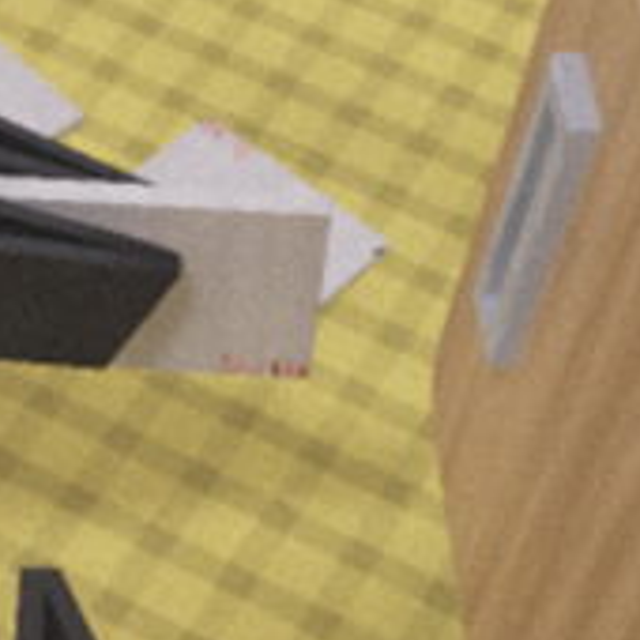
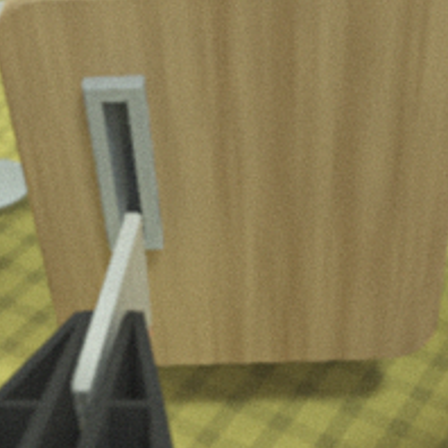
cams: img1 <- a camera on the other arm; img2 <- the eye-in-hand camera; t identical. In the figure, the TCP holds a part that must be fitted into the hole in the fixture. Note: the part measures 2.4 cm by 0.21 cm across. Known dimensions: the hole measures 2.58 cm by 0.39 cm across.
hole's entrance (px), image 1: [516, 218]
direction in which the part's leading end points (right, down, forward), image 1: [1.00, 0.07, -0.07]
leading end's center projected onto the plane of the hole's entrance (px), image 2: [148, 207]
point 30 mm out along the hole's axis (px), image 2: [105, 301]
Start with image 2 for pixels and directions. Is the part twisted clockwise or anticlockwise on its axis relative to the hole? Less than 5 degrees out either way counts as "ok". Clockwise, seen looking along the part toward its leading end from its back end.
ok
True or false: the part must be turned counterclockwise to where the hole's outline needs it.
True
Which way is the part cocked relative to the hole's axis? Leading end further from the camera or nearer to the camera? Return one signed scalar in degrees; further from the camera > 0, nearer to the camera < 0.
-5
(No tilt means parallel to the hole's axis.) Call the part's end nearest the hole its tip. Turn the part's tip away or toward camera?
away
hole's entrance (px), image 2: [124, 174]
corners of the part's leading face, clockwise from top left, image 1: [332, 195], [332, 214], [309, 379], [310, 361]
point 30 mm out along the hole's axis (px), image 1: [181, 217]
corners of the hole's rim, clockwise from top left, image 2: [101, 102], [127, 101], [146, 239], [122, 240]
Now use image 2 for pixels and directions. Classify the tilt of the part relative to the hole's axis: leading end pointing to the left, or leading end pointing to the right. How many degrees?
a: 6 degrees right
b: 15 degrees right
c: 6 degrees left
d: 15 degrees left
a
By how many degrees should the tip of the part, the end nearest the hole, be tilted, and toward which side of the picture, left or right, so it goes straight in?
6° to the left
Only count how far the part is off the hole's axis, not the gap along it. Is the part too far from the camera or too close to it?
Too far from the camera, by 5.7 mm.
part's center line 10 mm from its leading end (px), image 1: [210, 286]
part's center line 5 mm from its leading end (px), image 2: [134, 298]
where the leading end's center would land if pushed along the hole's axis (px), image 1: [504, 292]
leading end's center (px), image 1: [320, 292]
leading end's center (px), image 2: [140, 275]
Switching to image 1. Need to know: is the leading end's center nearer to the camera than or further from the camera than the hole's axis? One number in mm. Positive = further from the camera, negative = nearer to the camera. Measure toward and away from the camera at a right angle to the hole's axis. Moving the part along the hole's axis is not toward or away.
2.9
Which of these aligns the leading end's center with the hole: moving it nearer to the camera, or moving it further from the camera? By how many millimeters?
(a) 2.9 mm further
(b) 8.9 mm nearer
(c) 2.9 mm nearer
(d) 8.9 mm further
c
